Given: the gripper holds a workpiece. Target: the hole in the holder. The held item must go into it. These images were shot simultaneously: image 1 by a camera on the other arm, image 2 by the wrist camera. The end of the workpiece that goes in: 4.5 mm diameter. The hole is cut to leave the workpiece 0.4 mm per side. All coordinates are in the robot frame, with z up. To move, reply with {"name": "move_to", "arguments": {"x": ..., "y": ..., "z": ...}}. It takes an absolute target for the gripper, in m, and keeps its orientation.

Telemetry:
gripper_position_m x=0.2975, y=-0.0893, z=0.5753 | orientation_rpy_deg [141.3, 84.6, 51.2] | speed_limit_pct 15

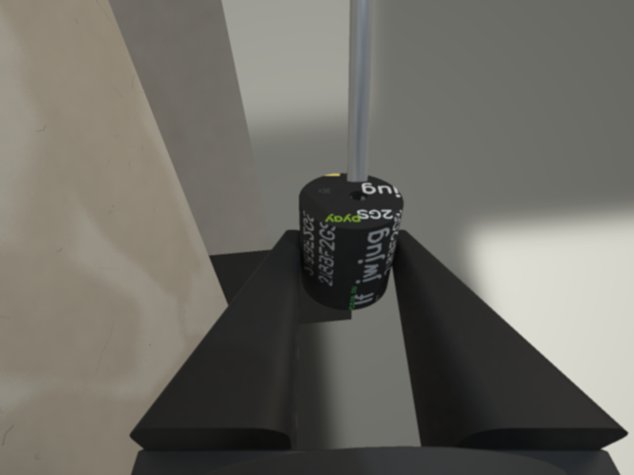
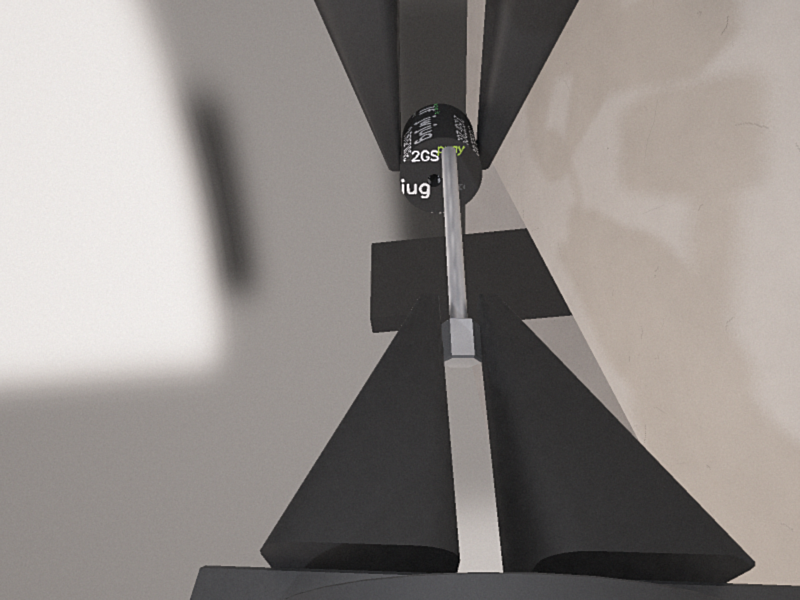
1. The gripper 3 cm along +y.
{"name": "move_to", "arguments": {"x": 0.2975, "y": -0.0593, "z": 0.5753}}

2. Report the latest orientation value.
[141.3, 84.6, 51.2]
